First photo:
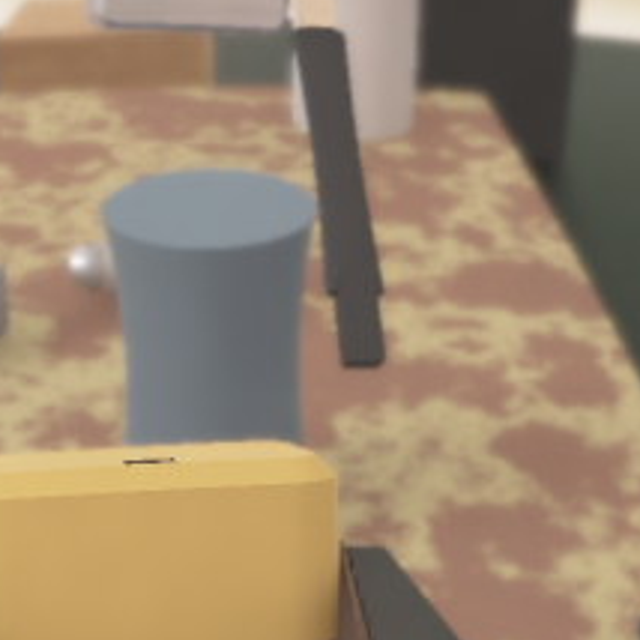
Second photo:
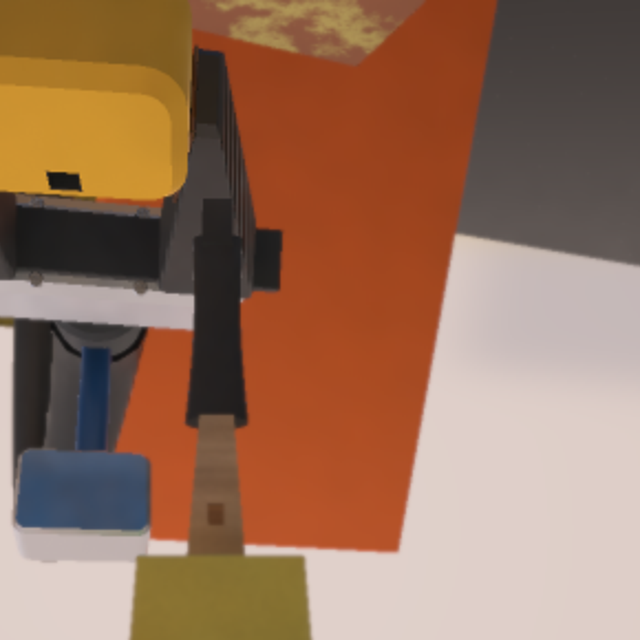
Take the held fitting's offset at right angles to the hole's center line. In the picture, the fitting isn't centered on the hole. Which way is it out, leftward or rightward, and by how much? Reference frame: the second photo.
Rightward, 25.3 mm
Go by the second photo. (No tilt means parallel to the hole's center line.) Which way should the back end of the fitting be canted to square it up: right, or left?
It should be canted right.
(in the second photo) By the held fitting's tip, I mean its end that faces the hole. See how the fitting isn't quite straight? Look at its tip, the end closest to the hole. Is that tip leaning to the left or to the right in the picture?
Right
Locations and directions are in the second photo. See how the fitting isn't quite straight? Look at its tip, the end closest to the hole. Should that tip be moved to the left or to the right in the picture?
Left
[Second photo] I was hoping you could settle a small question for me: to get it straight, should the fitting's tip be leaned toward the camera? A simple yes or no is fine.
Yes
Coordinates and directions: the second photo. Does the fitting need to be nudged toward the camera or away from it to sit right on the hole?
Away from it
